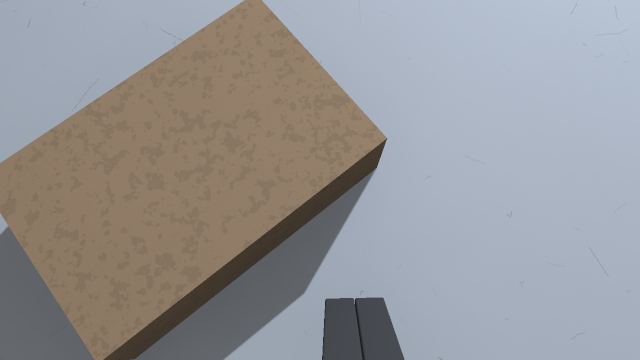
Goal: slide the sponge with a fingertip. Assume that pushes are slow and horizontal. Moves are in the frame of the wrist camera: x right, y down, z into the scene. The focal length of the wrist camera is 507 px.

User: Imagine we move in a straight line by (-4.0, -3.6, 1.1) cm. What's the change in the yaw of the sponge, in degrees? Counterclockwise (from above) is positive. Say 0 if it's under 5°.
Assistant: 0

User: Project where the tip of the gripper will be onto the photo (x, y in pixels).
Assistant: (215, 196)
